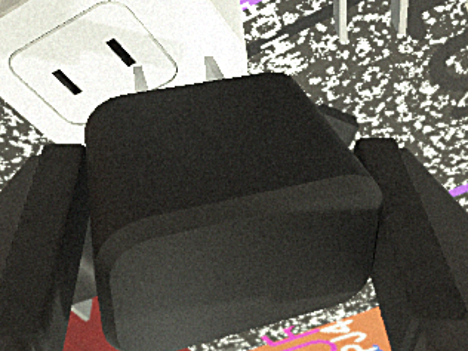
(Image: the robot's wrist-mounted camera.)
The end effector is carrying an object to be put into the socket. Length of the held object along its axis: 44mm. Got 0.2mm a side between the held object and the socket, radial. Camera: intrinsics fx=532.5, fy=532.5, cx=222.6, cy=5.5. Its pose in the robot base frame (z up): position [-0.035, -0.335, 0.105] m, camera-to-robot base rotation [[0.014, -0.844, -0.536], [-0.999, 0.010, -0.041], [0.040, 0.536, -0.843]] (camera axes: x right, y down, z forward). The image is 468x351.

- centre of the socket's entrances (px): (93, 67)
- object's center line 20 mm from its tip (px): (200, 142)

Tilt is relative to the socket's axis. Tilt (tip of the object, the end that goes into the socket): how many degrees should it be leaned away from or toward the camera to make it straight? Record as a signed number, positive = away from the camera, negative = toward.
-12°

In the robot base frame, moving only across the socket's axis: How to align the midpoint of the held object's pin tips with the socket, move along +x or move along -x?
-x
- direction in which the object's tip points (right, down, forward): [-0.27, -0.37, 0.89]
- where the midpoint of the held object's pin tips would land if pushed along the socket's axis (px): (174, 61)
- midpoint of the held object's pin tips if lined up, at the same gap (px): (90, 82)

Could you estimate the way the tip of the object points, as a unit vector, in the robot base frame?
[-0.16, 0.23, -0.96]

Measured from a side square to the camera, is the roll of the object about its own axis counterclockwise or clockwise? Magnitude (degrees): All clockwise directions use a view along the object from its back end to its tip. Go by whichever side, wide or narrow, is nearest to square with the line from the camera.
clockwise, 16°
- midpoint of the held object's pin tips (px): (174, 75)

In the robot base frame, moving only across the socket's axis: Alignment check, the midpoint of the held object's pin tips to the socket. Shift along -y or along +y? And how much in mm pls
+y, 15 mm

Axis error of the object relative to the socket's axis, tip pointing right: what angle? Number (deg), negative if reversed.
-11
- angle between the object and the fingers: 17°

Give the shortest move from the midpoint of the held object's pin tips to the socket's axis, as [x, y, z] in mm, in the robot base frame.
[-1.3, 15.0, 0.0]

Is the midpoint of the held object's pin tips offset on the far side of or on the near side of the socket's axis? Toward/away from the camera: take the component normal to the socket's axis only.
near side

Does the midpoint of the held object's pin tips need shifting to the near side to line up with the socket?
no

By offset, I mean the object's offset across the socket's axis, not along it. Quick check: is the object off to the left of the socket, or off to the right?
It's off to the right.

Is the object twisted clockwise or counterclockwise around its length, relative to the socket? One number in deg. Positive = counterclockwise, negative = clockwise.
-33
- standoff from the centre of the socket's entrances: 4 mm
